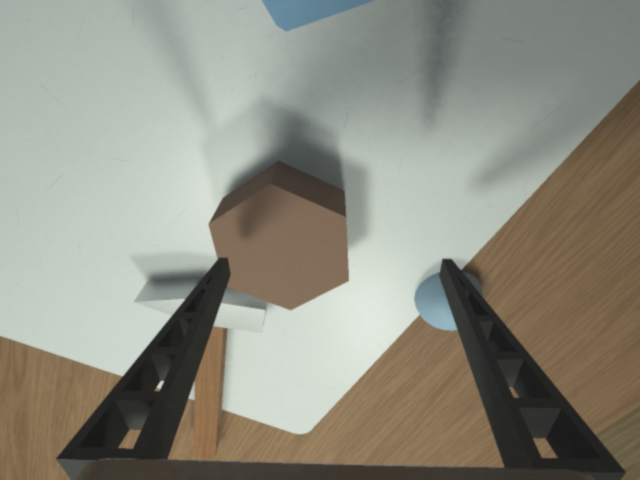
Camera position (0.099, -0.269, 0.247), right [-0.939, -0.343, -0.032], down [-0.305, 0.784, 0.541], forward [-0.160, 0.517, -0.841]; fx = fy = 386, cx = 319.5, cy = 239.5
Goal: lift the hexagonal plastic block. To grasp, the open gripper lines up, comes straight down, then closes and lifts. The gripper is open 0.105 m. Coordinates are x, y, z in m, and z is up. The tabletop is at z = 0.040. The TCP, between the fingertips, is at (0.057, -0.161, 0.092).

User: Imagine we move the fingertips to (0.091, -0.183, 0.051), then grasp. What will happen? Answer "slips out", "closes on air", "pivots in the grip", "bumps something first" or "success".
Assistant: slips out

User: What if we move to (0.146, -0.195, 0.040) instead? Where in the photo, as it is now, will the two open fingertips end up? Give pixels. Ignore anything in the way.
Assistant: (104, 112) and (300, 110)

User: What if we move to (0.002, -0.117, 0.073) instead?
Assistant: (307, 327) and (477, 329)
